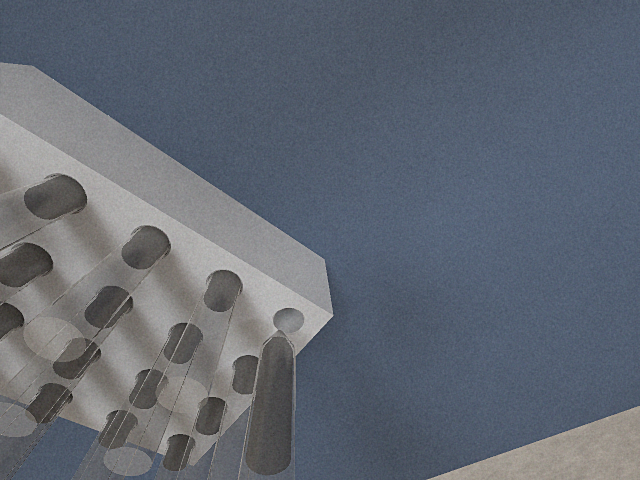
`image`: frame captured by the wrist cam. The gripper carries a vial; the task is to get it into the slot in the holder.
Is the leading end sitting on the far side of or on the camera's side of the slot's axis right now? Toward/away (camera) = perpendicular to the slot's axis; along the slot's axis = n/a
camera's side

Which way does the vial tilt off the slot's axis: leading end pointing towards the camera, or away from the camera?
away

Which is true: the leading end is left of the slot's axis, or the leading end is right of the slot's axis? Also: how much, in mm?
left, 4.2 mm

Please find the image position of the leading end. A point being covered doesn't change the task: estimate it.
(279, 333)

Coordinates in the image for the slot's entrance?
(288, 321)

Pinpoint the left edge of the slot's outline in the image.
(272, 321)

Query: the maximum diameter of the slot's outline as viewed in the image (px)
31 px

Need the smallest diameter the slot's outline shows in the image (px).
25 px

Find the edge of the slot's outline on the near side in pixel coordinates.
(289, 308)

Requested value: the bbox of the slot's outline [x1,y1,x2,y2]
[272, 308, 304, 334]

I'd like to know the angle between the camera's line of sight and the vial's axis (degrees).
33.8°

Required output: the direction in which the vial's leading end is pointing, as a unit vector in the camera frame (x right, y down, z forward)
[-0.07, -0.30, 0.95]

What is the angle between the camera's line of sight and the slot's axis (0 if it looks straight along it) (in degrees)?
38.2°

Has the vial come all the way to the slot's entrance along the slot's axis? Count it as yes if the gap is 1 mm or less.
no

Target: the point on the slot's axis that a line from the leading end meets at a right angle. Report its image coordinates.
(287, 337)

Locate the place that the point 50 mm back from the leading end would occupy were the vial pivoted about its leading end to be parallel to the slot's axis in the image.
(272, 429)

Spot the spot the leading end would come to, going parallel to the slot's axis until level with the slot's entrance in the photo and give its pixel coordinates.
(280, 317)
